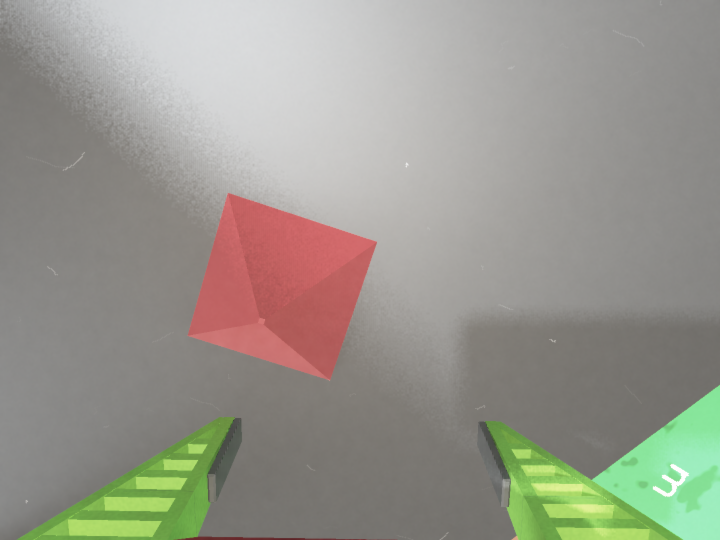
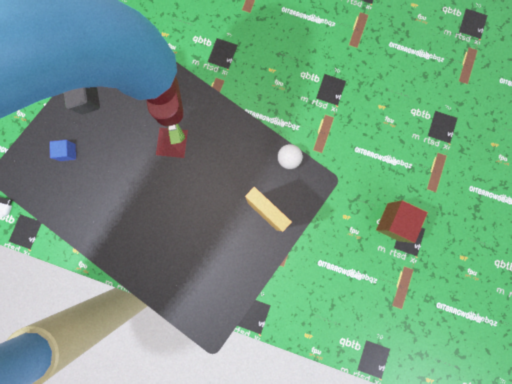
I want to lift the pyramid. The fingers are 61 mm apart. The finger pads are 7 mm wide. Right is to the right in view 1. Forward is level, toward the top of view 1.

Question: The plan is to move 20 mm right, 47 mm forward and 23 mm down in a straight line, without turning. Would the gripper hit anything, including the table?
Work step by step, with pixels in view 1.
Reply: Path of the gripper's tip: (359, 431) to (430, 238)
Height above the table: 41 mm to 19 mm
After 25 mm, a finger hits the pyramid at (271, 329).
Answer: Yes
